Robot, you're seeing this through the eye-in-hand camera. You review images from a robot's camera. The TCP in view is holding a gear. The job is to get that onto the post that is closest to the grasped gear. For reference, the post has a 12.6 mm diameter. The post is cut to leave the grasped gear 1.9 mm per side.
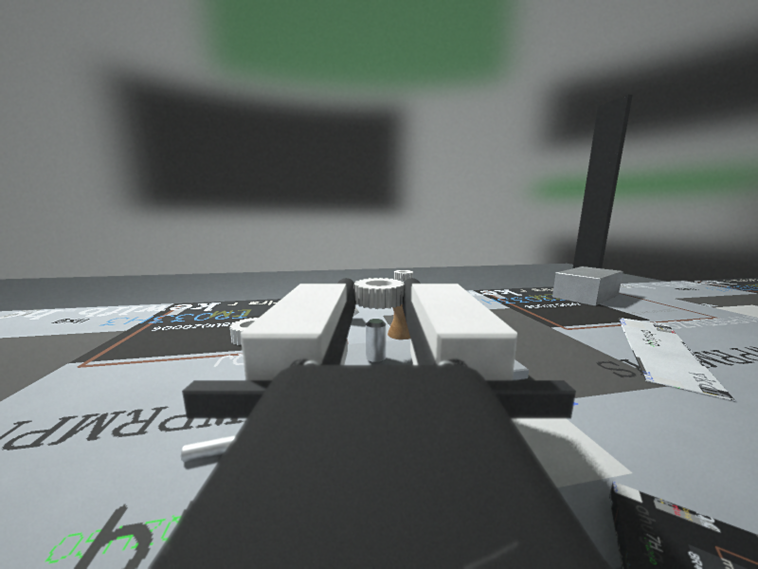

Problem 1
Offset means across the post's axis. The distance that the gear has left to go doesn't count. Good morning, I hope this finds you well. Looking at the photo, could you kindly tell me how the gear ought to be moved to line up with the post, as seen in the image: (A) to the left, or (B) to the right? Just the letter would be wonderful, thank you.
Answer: A

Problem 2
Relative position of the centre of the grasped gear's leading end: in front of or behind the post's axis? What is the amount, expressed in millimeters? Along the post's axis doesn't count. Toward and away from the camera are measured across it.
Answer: Behind, 3 mm

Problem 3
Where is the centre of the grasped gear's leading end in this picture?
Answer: [379, 301]

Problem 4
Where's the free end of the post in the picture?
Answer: [375, 320]

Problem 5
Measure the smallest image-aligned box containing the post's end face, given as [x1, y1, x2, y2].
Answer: [368, 318, 382, 323]

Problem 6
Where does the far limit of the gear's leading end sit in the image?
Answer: [378, 296]

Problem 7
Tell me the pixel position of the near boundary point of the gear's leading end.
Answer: [379, 308]

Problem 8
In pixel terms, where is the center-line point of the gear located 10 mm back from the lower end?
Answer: [379, 285]

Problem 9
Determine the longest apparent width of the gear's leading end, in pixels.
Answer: 44 px

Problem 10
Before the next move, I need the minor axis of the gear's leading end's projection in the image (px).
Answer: 12 px

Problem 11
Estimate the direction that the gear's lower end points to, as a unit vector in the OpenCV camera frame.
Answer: [0.00, 0.98, 0.22]

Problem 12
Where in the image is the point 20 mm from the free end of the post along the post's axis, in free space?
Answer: [375, 288]

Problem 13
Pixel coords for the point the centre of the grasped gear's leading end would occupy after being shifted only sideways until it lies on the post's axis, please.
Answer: [375, 303]

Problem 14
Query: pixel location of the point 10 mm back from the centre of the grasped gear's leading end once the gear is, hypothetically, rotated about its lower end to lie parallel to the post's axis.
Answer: [379, 285]

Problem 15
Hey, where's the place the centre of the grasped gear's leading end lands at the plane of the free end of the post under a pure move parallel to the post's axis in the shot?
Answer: [379, 319]
